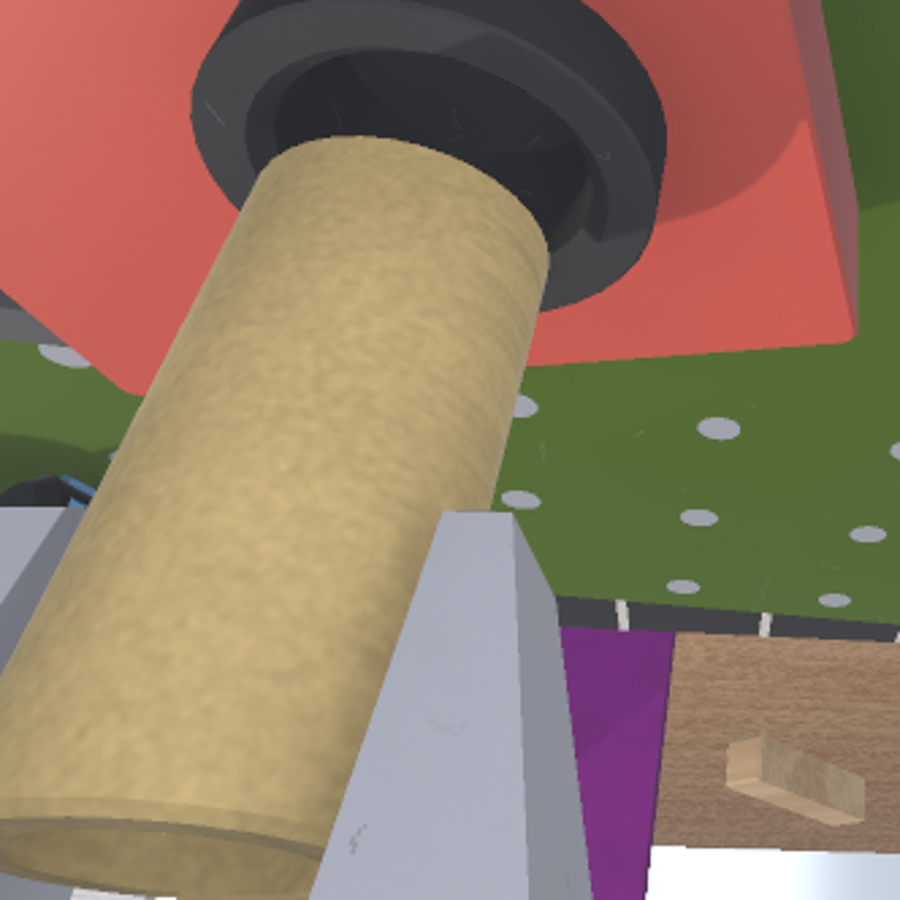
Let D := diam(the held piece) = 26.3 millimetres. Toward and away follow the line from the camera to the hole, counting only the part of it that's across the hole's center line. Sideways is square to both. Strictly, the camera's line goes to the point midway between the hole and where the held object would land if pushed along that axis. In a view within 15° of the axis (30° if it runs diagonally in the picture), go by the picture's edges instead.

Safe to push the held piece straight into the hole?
Yes. It's lined up and straight, so slide it straight in.

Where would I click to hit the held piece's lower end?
(405, 240)

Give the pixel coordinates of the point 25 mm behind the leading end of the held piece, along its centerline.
(317, 478)

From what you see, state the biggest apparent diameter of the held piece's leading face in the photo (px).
305

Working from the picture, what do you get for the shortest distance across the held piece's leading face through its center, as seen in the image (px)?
174

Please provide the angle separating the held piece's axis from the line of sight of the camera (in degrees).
52

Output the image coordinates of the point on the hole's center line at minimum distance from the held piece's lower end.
(414, 238)

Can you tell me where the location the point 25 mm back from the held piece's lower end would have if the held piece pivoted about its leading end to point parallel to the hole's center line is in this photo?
(318, 479)

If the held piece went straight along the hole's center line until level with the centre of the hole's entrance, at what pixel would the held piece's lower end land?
(424, 187)
